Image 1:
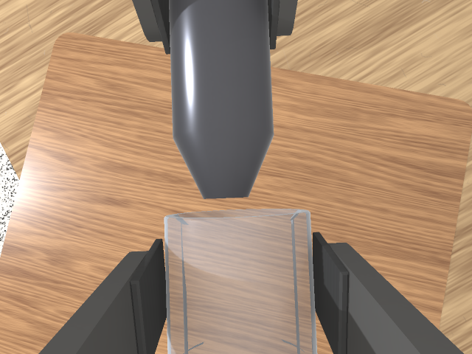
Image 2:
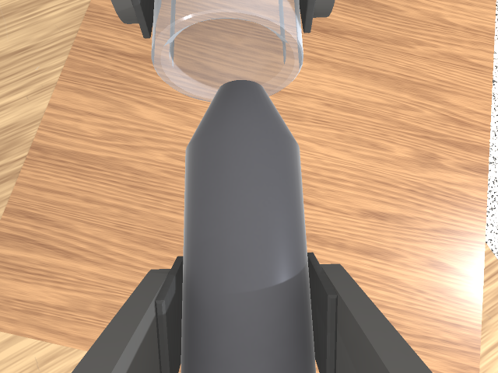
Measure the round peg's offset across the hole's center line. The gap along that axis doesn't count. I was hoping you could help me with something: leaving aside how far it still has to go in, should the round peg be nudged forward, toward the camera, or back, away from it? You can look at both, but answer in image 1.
forward

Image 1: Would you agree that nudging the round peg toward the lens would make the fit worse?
No

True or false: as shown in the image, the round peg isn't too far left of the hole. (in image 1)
False
